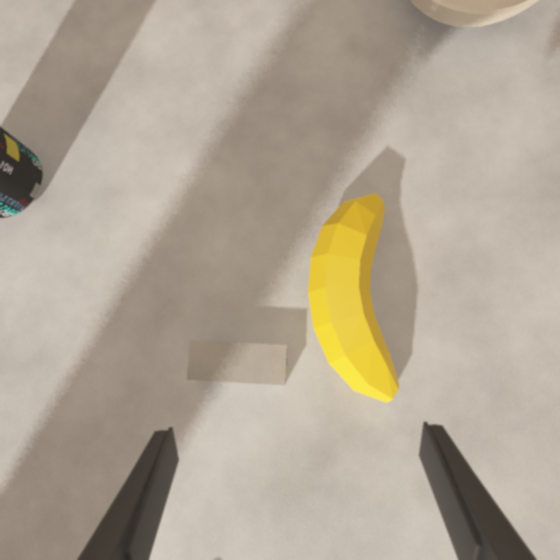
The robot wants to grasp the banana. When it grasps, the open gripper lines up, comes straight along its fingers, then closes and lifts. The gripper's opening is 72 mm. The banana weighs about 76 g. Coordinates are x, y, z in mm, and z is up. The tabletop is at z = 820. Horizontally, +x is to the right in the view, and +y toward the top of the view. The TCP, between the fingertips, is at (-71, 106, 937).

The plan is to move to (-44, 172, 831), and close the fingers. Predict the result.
It's held firmly, and lifts cleanly.

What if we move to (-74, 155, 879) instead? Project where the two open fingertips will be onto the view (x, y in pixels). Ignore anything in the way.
(211, 305) and (366, 300)

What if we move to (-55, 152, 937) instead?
(233, 291) and (463, 284)
